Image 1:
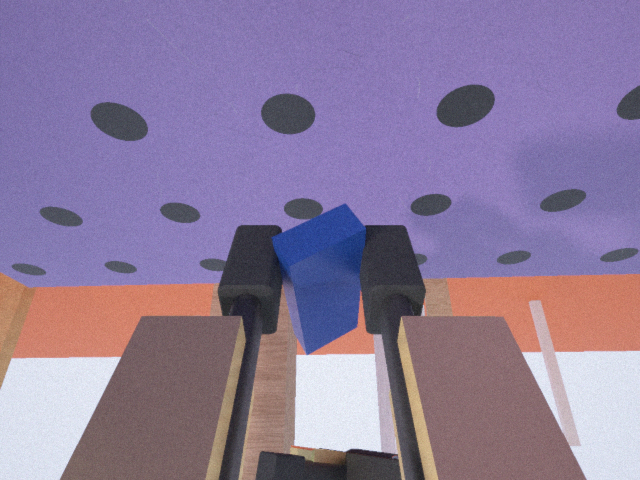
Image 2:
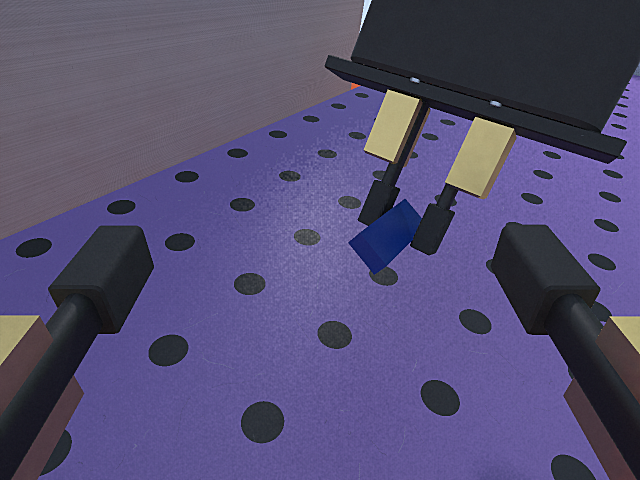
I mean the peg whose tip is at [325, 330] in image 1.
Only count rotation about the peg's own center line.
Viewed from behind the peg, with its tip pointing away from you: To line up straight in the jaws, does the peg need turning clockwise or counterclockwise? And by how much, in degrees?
30 degrees clockwise
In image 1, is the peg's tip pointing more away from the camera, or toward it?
Away
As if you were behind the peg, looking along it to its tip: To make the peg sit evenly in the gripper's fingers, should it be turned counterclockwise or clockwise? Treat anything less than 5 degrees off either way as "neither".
Clockwise
